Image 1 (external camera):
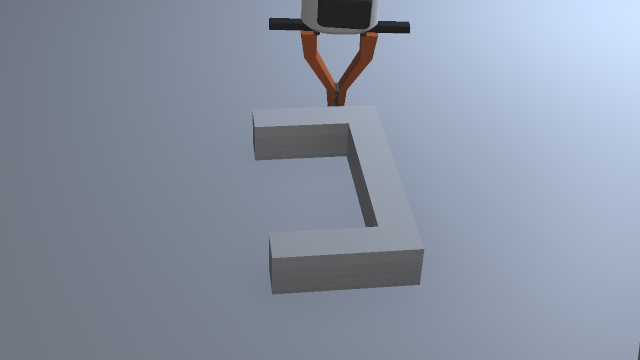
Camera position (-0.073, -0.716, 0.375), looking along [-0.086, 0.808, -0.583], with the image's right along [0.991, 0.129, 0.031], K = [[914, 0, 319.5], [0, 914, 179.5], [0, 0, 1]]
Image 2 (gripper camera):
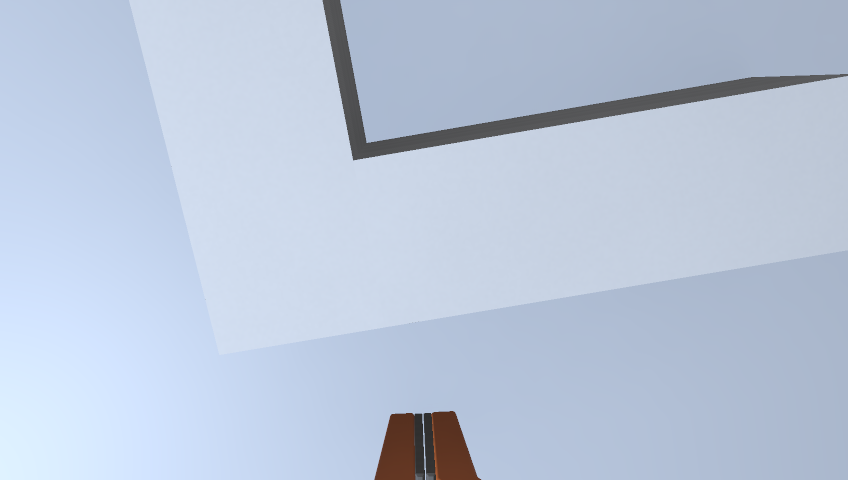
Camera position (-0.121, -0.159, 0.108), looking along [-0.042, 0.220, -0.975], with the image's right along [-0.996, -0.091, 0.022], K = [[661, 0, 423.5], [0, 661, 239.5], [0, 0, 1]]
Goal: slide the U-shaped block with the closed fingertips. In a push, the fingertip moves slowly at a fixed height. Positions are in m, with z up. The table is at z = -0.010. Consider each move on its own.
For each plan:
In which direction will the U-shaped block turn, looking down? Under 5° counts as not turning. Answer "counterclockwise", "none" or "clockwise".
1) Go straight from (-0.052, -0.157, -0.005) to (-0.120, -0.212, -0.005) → counterclockwise
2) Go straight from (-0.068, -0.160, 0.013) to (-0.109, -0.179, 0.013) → counterclockwise
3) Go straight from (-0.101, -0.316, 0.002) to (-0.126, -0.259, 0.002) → clockwise
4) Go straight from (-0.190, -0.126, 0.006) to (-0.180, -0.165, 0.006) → counterclockwise
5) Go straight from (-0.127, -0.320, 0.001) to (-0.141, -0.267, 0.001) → clockwise
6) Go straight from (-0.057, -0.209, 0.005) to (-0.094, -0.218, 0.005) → clockwise
